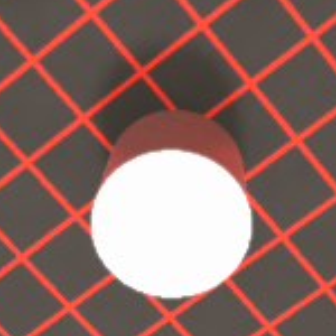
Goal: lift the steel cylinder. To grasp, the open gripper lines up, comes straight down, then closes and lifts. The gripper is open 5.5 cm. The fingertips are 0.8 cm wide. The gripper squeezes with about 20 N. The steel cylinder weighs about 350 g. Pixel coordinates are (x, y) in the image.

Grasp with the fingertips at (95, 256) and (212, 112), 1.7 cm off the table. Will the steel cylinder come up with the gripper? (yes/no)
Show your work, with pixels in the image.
Way in: clear.
The fingers overlap it by 1.7 cm from their tips.
Width at the pads: 4.0 cm
Once gripped, the pads press on it about 10° from head-on.
Weight: about 350 g
Center of mass: (173, 198), 0.7 cm horizontally from the middle of where it's gripped
The pads can hold that.
Answer: yes
